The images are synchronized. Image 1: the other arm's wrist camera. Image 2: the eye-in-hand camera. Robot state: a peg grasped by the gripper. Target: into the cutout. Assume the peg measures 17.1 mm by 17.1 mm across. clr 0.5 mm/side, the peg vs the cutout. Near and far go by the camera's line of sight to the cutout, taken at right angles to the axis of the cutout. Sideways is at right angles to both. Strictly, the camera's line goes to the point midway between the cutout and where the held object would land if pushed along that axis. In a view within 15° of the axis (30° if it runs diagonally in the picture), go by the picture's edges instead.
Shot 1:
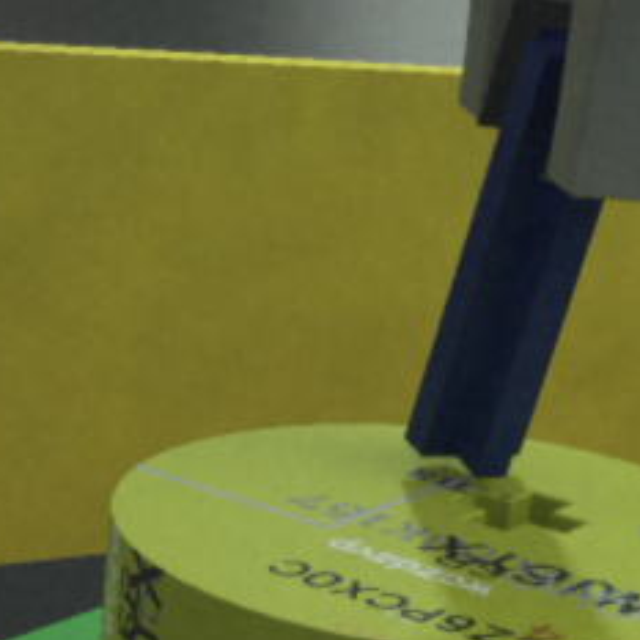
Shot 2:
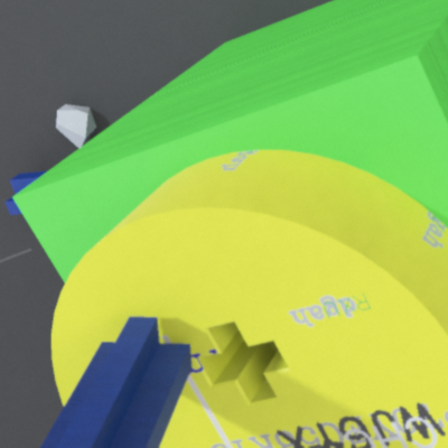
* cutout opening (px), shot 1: x=518, y=510
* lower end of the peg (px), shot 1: x=461, y=448
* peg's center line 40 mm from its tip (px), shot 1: x=541, y=200
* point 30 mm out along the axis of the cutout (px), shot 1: x=545, y=300
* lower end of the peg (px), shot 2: x=147, y=353
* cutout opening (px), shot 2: x=241, y=364
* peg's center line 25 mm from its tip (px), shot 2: x=104, y=441
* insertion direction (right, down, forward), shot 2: [0.24, -0.39, 0.89]
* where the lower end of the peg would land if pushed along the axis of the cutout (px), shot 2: x=156, y=342
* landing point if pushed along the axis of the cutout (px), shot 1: x=458, y=470
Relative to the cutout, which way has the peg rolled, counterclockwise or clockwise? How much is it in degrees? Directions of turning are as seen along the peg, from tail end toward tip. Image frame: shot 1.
clockwise, 25°
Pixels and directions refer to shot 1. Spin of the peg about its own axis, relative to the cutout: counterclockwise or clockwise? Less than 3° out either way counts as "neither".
clockwise
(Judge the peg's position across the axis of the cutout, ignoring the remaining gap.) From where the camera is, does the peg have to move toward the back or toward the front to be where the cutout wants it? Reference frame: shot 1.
front
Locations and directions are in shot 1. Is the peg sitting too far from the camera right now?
Yes
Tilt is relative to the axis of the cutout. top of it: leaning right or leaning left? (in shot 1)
right
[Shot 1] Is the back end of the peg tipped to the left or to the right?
right
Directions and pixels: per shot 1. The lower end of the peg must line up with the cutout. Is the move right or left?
right
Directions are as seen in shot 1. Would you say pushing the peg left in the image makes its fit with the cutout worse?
Yes
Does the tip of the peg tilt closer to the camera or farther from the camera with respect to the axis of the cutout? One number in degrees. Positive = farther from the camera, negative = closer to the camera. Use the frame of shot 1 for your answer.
9
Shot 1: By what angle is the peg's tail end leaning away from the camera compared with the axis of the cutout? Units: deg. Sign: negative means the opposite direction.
-9
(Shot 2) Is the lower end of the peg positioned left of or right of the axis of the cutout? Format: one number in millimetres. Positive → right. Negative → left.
-15.9
